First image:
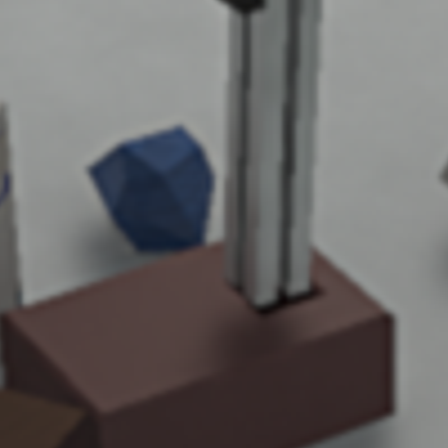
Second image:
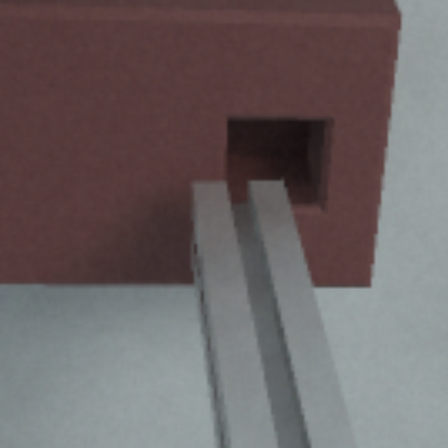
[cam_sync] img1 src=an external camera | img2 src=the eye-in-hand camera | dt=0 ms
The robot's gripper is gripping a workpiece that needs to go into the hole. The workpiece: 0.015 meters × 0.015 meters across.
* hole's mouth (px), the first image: (274, 286)
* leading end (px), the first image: (265, 282)
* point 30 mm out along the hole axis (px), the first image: (273, 180)
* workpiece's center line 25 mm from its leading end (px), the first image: (268, 191)
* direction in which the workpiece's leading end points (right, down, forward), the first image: [-0.04, 0.78, 0.63]
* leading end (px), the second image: (236, 220)
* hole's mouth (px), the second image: (274, 166)
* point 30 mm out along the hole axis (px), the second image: (290, 259)
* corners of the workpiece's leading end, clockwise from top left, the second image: (192, 182), (283, 179), (279, 256), (191, 260)
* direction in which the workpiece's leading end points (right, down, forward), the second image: [-0.13, -0.49, 0.86]
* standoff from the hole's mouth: 7.1 mm
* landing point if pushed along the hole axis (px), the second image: (234, 199)
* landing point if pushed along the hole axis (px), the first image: (266, 307)
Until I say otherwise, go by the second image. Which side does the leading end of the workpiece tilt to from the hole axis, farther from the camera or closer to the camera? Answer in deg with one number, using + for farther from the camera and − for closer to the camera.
-1
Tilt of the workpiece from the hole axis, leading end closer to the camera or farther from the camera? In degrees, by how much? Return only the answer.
1° closer
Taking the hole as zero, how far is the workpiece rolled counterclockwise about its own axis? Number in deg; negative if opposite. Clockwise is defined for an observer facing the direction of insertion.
1
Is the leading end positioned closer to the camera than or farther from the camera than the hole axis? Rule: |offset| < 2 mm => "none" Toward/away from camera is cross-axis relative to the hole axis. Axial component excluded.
farther
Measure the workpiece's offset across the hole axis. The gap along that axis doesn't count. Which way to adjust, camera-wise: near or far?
Near.
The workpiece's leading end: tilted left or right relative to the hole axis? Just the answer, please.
left
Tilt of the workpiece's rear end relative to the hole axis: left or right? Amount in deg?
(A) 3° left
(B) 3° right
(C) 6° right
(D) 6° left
B
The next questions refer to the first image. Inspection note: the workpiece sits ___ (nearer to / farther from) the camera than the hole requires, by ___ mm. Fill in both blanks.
Nearer to, 9.0 mm
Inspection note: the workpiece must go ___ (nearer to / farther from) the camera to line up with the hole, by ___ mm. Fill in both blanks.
Farther from, 9.0 mm
